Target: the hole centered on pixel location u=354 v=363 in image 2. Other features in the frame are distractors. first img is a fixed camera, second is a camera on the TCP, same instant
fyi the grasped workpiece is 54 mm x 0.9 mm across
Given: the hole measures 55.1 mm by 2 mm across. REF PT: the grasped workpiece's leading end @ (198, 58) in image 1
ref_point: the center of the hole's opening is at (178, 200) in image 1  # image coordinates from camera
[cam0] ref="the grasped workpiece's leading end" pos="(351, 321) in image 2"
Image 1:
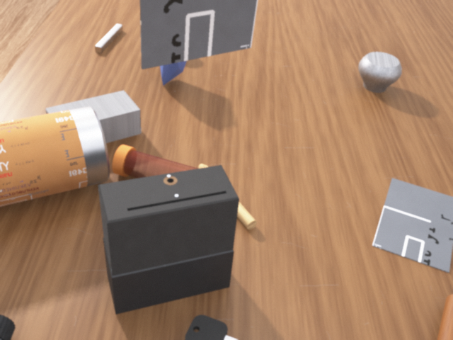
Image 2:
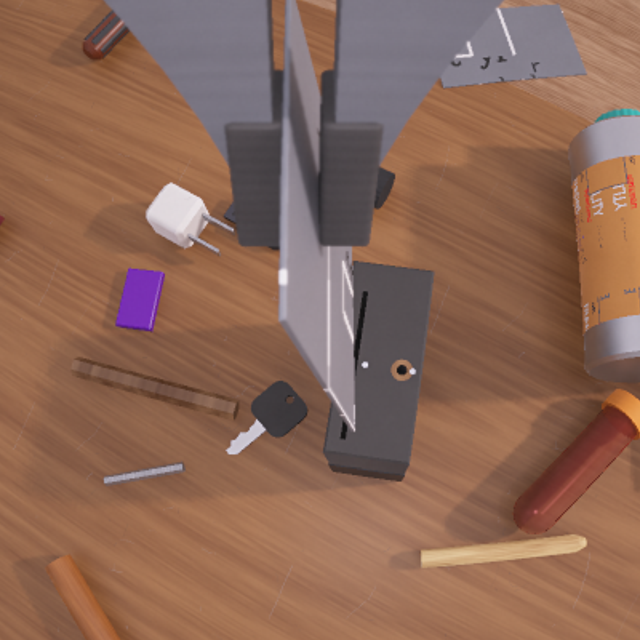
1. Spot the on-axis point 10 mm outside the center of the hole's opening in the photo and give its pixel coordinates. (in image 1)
(178, 186)
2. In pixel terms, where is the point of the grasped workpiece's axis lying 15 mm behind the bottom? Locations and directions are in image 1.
(200, 27)
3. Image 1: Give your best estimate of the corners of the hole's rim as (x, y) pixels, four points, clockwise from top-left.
(127, 208), (225, 191), (226, 193), (128, 210)
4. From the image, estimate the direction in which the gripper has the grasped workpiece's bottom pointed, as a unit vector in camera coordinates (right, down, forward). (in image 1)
[-0.09, 0.72, 0.69]
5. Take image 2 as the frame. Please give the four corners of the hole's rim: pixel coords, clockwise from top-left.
(362, 292), (368, 292), (345, 438), (340, 437)
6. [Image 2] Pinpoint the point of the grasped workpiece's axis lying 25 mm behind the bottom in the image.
(339, 285)
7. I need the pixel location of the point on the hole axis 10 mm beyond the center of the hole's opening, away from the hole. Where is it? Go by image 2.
(354, 356)
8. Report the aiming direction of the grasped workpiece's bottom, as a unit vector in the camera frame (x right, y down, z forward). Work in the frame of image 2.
[0.16, 0.28, 0.95]
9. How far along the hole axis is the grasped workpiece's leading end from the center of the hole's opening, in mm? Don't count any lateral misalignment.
82.5 mm
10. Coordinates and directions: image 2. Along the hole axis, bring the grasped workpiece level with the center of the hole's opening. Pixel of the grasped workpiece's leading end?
(357, 388)
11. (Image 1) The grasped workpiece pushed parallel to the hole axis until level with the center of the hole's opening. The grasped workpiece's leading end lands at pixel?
(192, 194)
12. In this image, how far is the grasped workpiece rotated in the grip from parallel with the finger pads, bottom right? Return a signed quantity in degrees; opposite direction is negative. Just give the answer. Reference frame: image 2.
9.4
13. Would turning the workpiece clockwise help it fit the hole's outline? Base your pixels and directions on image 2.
Yes.
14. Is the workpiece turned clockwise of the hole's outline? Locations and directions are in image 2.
No.
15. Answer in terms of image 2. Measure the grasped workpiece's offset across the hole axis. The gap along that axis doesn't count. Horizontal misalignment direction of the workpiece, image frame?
right
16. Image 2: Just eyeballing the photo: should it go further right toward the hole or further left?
It should go further left.
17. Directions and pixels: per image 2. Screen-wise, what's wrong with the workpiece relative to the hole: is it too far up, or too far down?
It's too far down on the screen.
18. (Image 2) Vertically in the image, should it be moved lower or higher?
Higher
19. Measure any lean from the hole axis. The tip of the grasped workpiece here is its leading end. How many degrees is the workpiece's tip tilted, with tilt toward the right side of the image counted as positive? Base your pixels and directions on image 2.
4.2°
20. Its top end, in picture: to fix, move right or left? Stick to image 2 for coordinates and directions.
right
